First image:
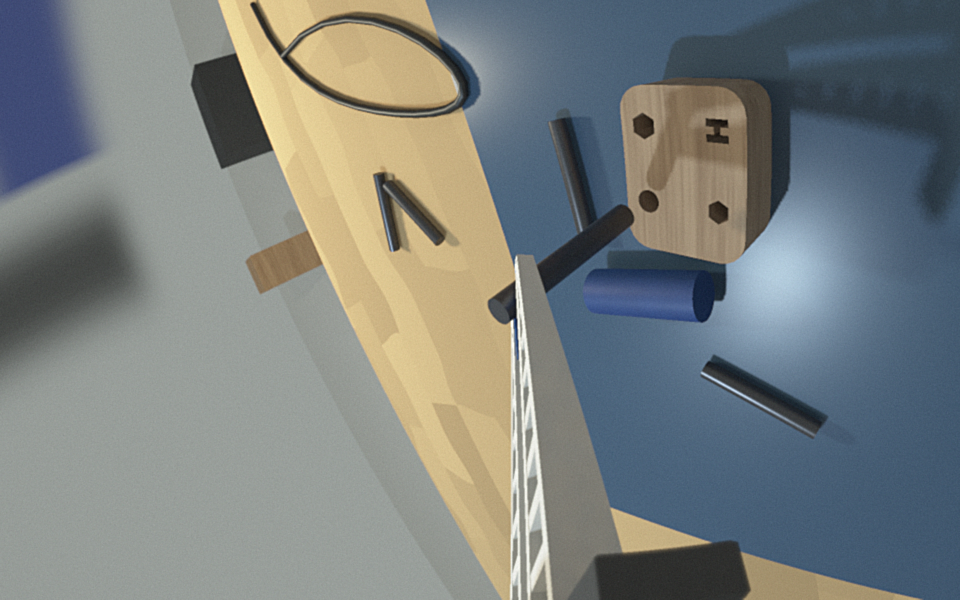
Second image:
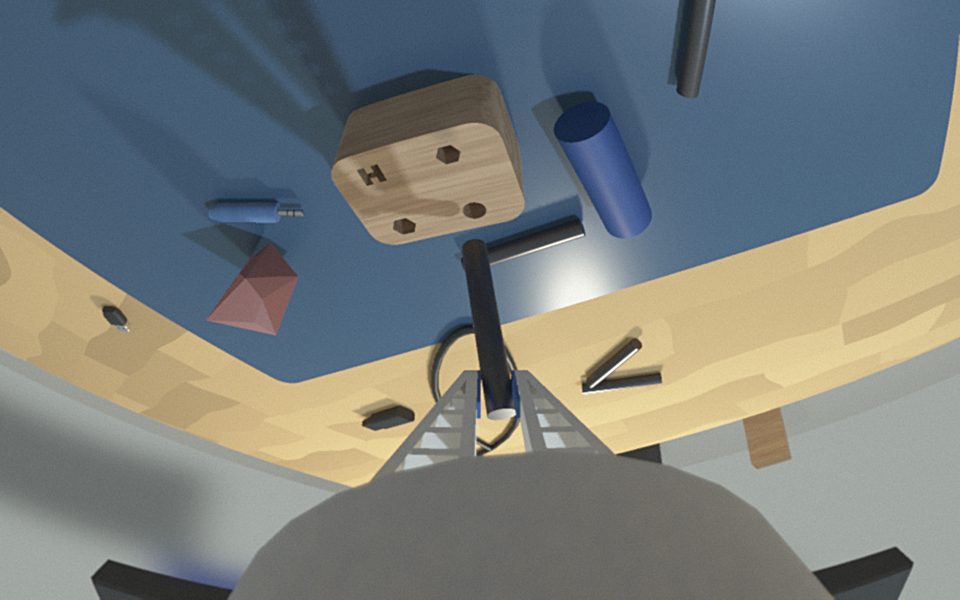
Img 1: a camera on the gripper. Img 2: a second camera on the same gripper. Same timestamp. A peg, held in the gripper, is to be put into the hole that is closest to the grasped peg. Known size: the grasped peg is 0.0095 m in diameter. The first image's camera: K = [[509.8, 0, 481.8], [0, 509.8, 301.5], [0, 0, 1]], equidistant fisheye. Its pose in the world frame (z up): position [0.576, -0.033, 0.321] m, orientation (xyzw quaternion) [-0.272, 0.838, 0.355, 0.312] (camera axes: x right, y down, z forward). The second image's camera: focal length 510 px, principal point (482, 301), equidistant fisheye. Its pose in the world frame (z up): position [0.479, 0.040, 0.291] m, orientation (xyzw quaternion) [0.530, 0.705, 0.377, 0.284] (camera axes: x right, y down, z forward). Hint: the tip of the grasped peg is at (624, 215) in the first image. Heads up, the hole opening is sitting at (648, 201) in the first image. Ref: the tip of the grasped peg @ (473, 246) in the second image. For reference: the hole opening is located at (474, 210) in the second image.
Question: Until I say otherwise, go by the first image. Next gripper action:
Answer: Swing the peg's back end 5° up in the image and 6° toward the camera, pivoting on its leading end. Then guide it straight in.
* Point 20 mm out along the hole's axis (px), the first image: (623, 216)
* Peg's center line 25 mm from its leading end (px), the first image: (585, 245)
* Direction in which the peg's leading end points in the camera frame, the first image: [0.72, -0.52, 0.46]
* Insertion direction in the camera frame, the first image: [0.72, -0.43, 0.55]
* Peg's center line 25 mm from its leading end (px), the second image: (482, 300)
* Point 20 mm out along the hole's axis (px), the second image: (474, 248)
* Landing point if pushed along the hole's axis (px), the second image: (474, 210)
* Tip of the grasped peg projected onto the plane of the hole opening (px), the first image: (648, 201)
